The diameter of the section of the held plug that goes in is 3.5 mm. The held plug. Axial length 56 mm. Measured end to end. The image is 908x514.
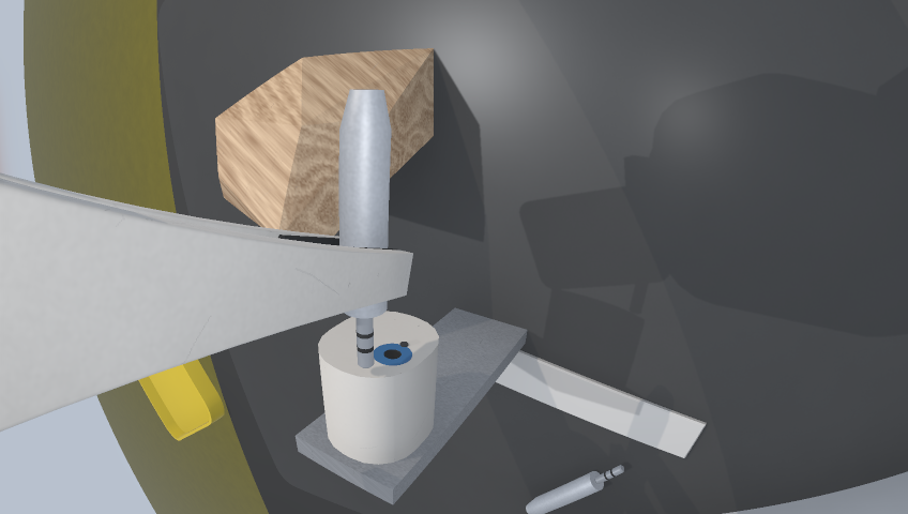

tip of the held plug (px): (365, 365)
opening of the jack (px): (392, 354)
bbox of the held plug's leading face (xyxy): [360, 361, 371, 368]
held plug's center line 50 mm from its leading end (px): (365, 121)
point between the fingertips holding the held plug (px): (374, 264)
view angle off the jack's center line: 56°
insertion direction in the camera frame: [-0.07, 0.93, 0.37]
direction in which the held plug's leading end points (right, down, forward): [-0.07, 0.93, 0.37]
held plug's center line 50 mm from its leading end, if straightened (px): (365, 121)
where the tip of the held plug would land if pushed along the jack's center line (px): (366, 373)

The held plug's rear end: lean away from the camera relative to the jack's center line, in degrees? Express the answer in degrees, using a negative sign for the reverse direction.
0

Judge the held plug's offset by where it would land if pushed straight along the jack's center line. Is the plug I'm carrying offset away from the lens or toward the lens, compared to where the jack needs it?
It's offset toward the lens.

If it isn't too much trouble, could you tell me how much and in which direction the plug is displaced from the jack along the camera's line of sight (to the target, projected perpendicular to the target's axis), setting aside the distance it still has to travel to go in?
7.4 mm toward the camera

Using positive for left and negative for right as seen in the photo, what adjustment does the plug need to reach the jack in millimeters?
-5.9 mm
